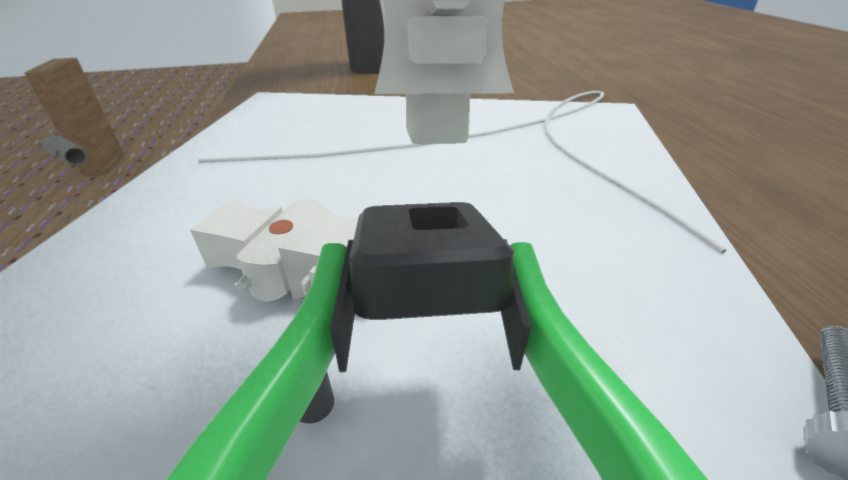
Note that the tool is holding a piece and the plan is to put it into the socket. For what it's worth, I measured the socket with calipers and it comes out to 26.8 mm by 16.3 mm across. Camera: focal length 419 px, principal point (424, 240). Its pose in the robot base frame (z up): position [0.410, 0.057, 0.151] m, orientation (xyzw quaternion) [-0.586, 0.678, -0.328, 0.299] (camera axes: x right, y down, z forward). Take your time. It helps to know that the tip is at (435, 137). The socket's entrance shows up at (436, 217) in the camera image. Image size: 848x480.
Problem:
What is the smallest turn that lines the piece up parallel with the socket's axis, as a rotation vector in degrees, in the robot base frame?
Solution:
[-1, 4, 0]
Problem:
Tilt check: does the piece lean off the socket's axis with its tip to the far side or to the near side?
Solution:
Far side
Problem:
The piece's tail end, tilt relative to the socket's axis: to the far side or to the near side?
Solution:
Near side
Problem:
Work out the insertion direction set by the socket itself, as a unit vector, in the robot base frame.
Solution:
[-0.33, 0.04, -0.94]
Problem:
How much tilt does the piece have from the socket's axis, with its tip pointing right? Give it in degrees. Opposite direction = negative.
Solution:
-1
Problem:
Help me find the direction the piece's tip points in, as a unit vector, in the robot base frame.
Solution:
[-0.26, 0.06, -0.96]
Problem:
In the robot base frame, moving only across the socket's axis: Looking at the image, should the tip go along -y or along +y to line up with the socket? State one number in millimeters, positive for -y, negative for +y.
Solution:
0.0
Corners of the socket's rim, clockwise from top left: (407, 208), (455, 205), (471, 227), (412, 230)
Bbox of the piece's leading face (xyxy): [407, 131, 468, 144]
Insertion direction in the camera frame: [0.02, 0.95, 0.31]
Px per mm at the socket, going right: 3.3
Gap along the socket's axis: 23.8 mm
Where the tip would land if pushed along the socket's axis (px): (436, 216)
